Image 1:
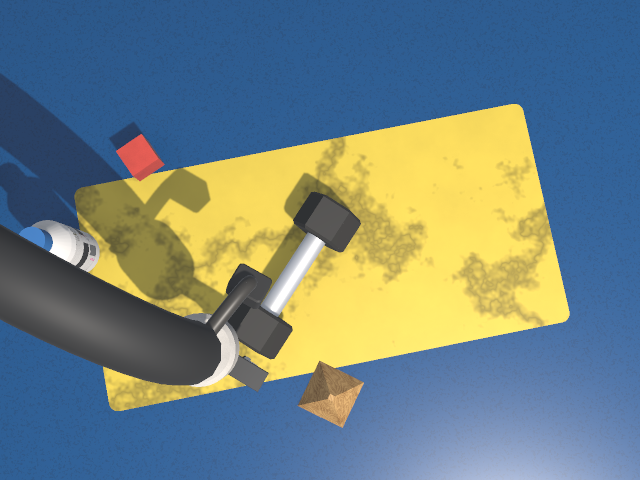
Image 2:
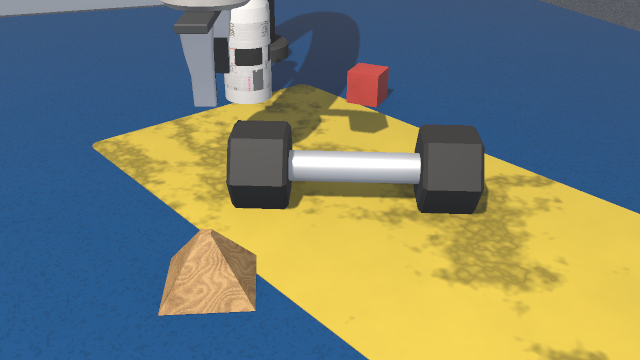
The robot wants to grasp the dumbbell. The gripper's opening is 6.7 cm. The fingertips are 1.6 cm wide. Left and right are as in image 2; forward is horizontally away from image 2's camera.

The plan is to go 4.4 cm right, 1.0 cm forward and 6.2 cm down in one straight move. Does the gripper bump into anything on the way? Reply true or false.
true
